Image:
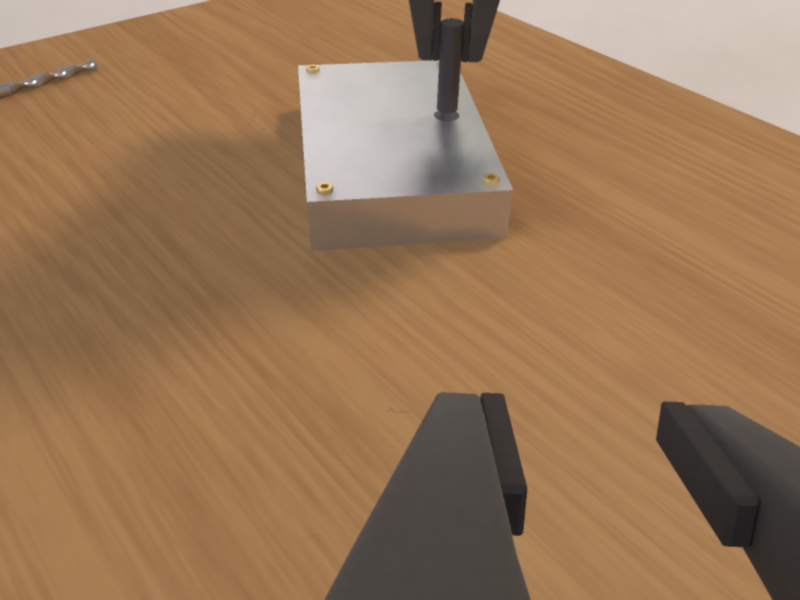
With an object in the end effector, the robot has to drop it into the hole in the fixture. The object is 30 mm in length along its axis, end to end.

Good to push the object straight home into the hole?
Yes. It's lined up and straight, so guide it straight in.

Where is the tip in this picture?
(447,108)

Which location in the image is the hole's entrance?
(446,115)

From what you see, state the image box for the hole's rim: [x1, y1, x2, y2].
[433, 109, 459, 121]

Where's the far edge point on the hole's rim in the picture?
(447,109)

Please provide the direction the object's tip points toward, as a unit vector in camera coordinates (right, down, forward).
[-0.02, 0.76, 0.65]

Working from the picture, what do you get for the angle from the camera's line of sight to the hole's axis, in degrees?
63 degrees

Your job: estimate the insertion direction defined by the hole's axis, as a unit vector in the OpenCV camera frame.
[-0.02, 0.76, 0.65]

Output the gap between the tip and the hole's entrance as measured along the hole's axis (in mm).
3 mm

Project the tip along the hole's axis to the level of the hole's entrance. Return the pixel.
(446,115)
